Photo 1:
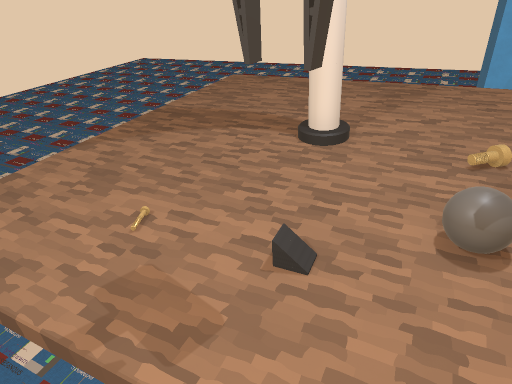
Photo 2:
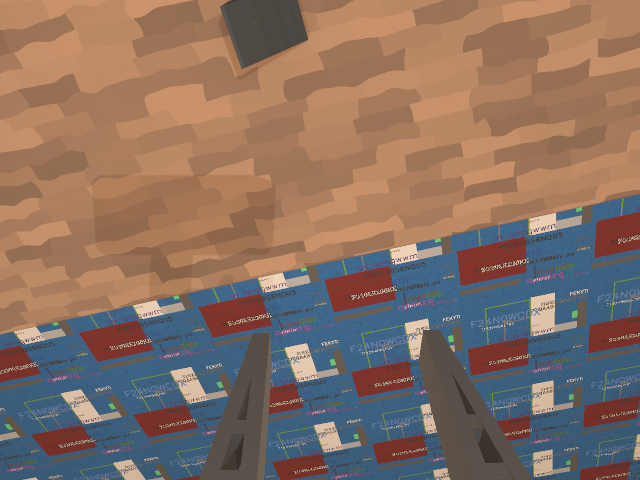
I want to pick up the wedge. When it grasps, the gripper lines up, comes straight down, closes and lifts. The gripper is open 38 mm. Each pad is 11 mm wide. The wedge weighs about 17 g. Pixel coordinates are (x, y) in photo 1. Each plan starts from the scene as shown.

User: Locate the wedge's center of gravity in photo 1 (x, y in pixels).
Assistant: [290, 251]

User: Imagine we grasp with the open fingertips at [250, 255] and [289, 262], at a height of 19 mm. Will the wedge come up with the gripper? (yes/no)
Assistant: no

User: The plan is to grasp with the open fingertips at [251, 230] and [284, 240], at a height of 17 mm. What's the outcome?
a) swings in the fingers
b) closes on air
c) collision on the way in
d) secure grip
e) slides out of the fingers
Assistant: c
